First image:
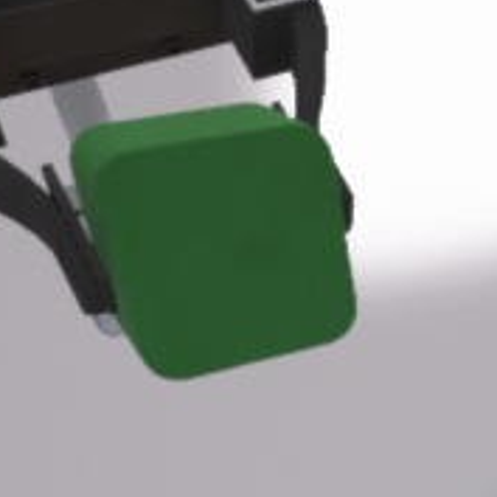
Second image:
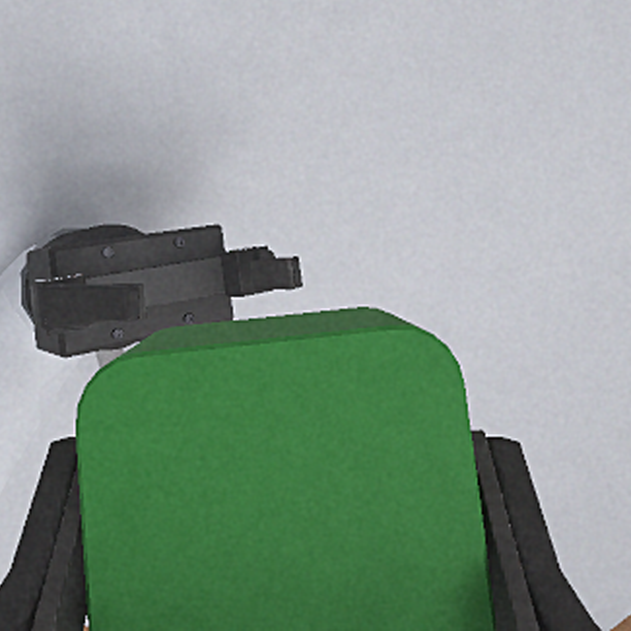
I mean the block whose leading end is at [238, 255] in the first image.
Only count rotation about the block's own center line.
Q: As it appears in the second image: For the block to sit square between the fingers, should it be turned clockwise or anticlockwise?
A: clockwise
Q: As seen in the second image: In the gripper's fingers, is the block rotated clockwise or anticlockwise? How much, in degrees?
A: anticlockwise, 6°
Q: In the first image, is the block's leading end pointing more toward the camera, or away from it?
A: toward
